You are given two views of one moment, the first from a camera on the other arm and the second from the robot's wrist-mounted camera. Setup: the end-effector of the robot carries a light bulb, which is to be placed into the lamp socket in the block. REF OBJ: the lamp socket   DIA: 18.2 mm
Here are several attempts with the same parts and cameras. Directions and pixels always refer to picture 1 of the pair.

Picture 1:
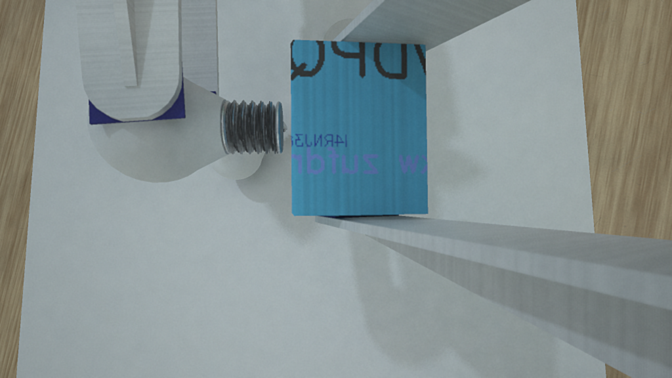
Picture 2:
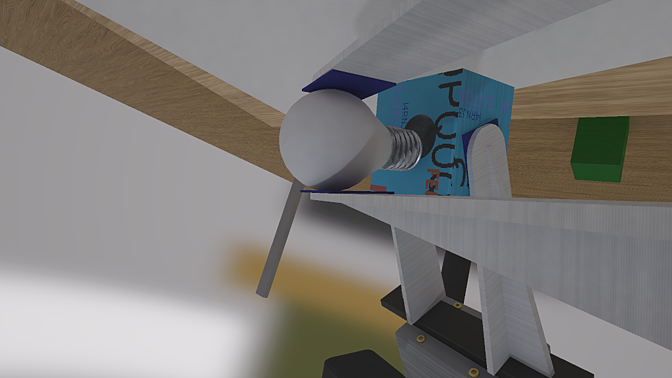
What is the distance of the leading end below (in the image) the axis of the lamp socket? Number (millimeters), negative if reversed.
0

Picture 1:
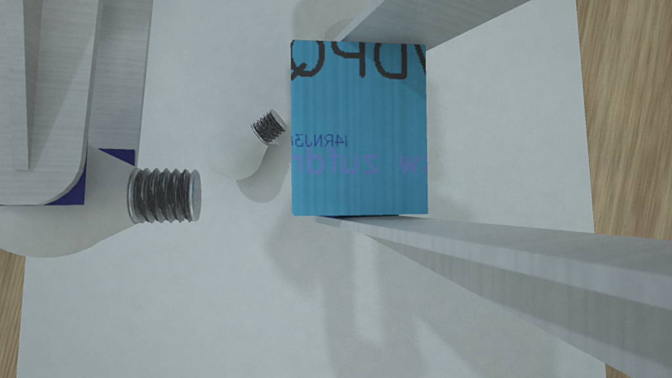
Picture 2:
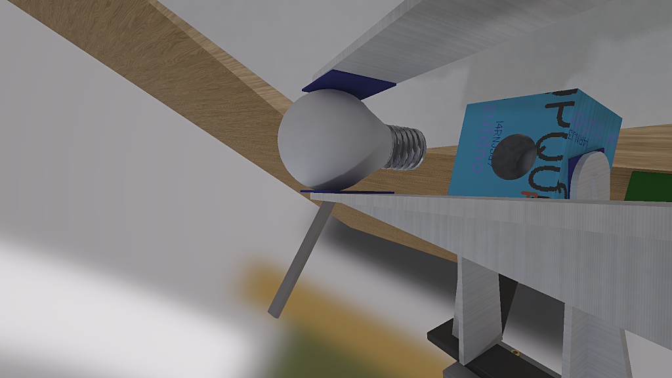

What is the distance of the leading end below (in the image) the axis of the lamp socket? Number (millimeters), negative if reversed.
22

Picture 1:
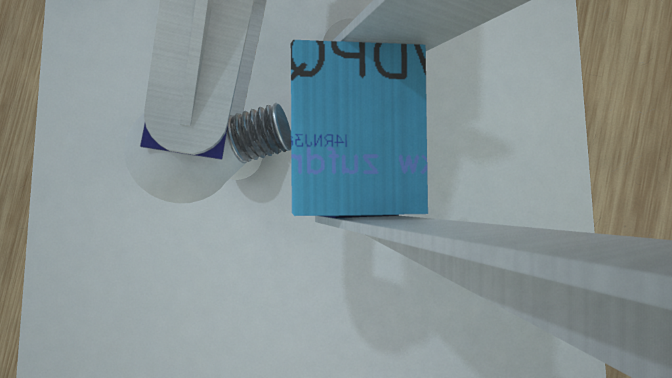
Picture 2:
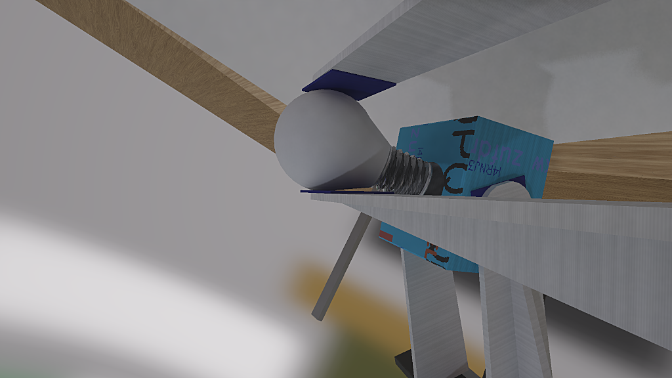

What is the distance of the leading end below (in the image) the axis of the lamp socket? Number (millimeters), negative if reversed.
0

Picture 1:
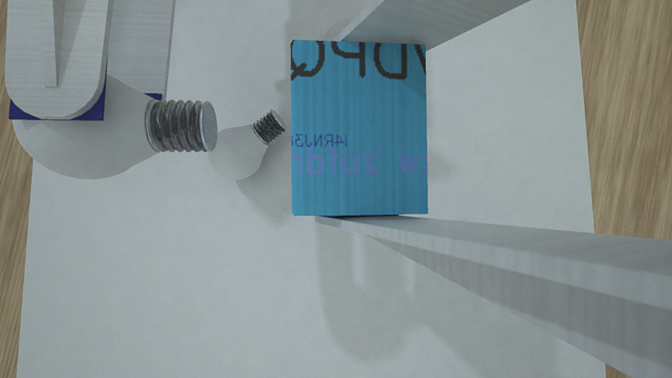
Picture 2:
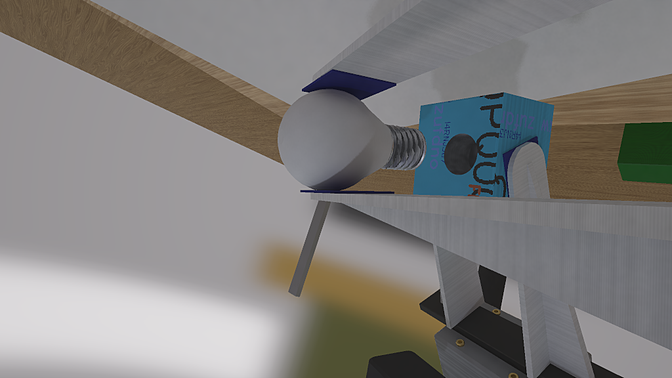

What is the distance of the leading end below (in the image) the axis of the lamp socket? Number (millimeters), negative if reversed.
0

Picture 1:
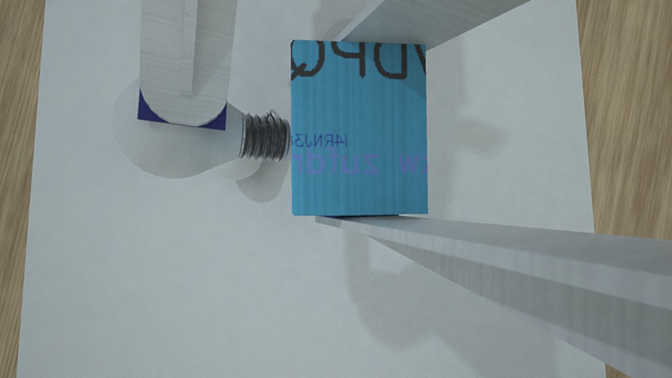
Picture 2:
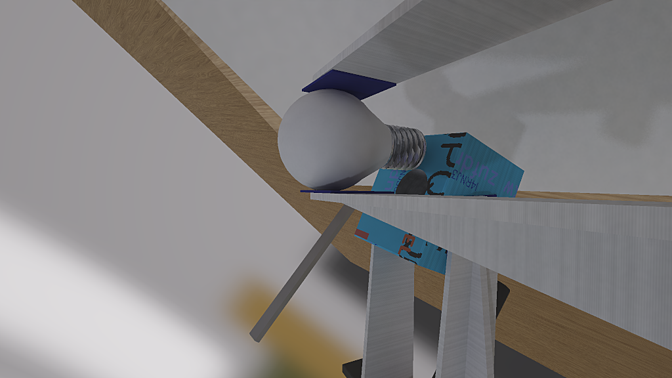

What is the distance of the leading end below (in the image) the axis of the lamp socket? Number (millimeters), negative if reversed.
5

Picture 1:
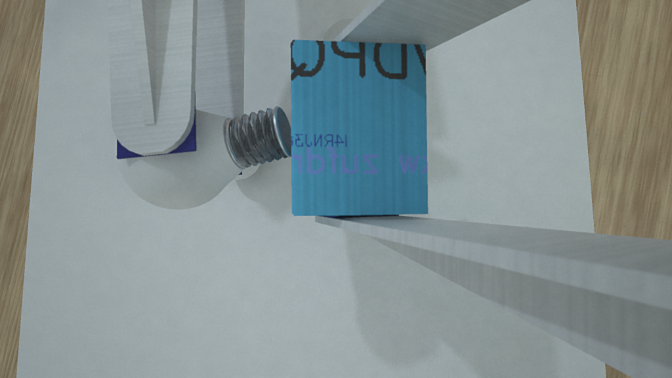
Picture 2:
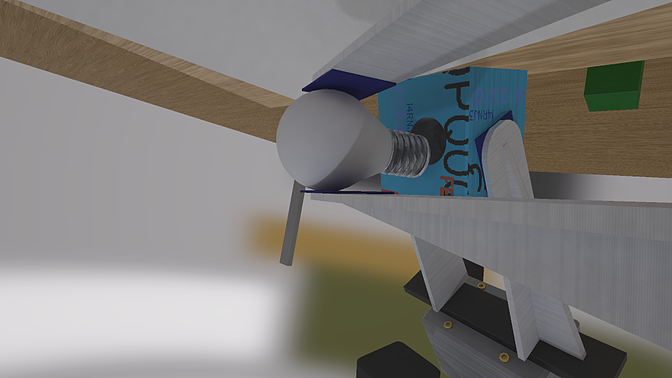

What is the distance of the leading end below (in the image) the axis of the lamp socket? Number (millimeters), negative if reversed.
1
